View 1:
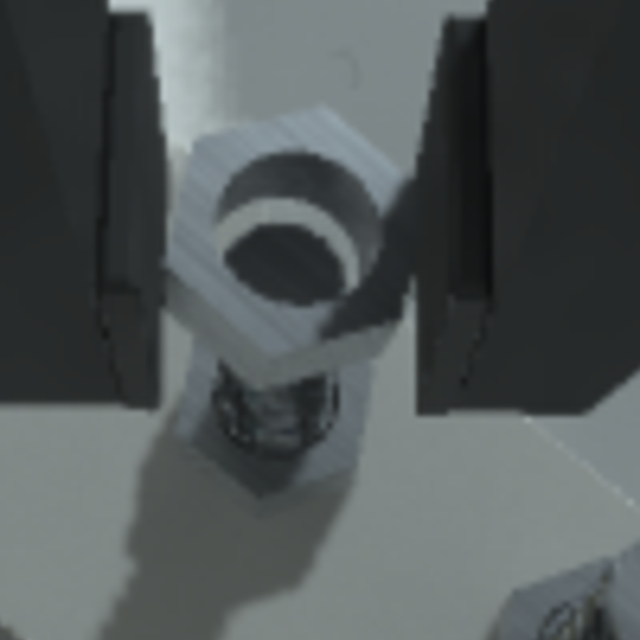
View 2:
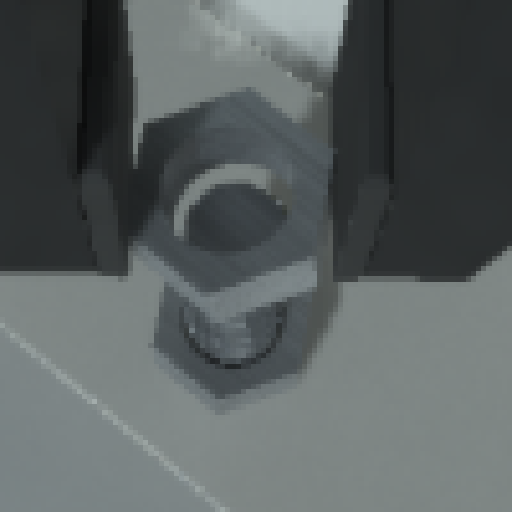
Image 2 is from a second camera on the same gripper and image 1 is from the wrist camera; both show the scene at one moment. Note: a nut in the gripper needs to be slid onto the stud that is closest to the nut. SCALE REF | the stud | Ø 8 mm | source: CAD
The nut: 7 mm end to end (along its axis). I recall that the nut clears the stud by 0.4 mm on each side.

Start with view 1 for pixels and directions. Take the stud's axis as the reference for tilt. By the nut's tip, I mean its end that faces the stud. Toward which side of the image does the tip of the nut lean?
Left

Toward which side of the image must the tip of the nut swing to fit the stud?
Right

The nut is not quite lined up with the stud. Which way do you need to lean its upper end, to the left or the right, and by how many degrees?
To the left, 6°
